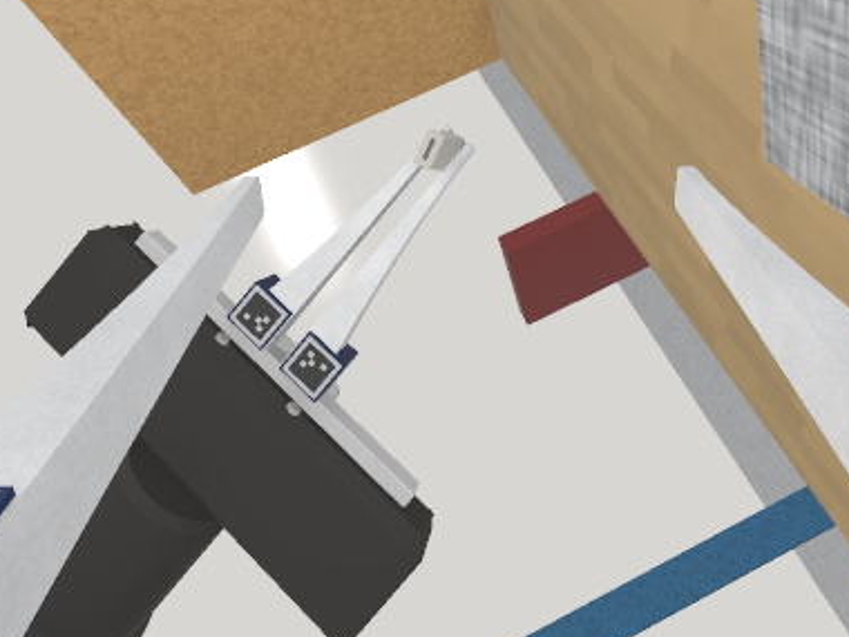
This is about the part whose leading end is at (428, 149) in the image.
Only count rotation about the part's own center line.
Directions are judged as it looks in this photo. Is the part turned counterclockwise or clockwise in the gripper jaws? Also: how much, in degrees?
Counterclockwise, 15°
